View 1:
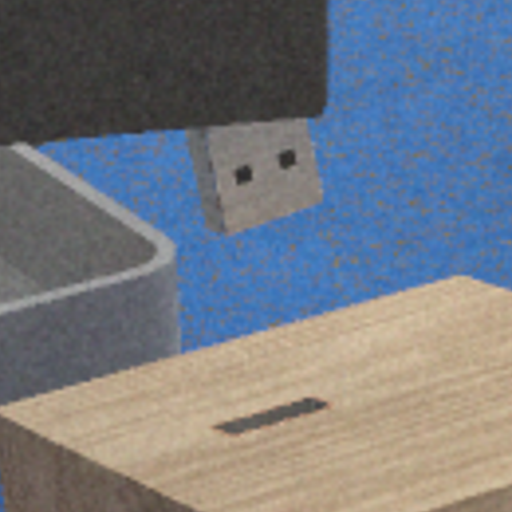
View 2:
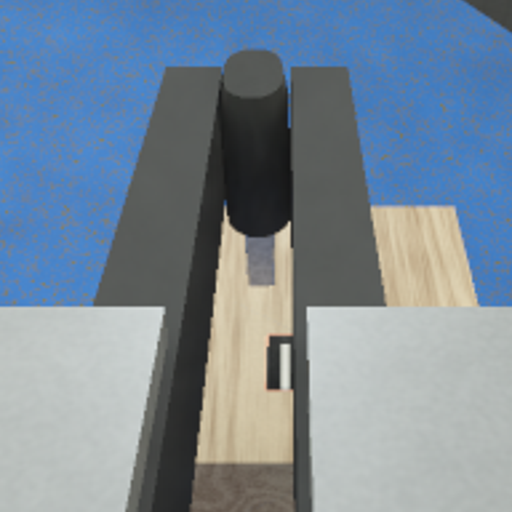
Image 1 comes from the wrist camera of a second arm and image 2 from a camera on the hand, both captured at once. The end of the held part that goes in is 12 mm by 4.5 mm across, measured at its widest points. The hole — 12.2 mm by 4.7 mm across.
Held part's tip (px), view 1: (266, 216)
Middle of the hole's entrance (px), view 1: (273, 416)
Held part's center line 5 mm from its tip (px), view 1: (256, 170)
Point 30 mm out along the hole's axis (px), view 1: (236, 136)
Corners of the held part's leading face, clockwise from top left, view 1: (205, 231), (304, 195), (325, 201), (226, 237)
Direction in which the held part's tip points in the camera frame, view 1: [0.20, 0.94, 0.28]
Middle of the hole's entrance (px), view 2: (280, 362)
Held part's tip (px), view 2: (262, 259)
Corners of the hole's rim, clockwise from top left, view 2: (267, 334), (293, 334), (294, 391), (266, 391)
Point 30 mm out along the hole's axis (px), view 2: (280, 228)
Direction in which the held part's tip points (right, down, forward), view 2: [0.02, 0.84, 0.54]
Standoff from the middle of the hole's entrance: 20 mm
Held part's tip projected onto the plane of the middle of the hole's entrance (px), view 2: (263, 344)
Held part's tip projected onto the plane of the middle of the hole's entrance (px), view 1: (290, 401)
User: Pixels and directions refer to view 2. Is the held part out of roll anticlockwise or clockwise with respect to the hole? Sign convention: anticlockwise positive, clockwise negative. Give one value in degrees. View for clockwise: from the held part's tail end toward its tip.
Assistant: 0
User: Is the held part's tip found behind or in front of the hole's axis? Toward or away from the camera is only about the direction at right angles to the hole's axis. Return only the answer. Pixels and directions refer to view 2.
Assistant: Behind
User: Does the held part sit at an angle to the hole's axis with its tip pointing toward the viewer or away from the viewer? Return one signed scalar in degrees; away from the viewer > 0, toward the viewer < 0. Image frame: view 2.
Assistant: 5
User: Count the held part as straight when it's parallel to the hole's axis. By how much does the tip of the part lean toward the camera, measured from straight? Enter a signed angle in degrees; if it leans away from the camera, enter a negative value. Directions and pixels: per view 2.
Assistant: -5°
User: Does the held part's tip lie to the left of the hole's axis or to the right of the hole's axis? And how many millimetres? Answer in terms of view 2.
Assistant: 3 mm left
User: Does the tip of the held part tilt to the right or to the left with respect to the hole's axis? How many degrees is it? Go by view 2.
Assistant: 1 degree right
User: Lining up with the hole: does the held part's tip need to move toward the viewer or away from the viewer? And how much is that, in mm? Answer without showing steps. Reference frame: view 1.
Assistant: 4 mm toward
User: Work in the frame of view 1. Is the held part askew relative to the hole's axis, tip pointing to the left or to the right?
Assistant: Right
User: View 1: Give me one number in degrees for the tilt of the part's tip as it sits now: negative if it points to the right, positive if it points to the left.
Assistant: -5°
